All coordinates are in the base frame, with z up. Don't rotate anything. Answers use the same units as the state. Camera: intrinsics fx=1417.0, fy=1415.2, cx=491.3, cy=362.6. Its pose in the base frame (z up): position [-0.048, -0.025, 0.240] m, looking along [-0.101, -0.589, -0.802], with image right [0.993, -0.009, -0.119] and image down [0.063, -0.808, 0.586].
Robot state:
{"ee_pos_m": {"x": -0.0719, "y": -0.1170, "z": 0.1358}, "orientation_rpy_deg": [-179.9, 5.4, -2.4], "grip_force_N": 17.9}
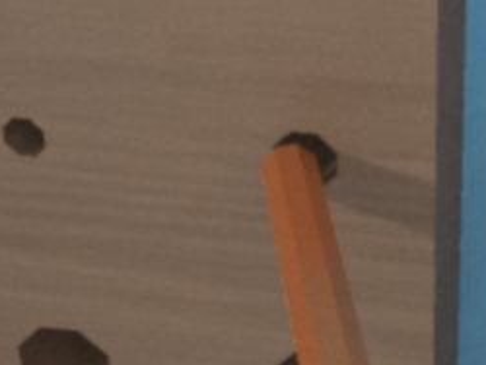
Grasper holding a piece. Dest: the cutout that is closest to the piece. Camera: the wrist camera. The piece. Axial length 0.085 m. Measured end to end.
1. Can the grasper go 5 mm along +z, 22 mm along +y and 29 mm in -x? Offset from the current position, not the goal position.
{"x": -0.0290, "y": 0.0220, "z": 0.0050}
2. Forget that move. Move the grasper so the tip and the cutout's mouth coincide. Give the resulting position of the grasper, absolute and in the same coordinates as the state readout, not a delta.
{"x": -0.0702, "y": -0.1171, "z": 0.1338}
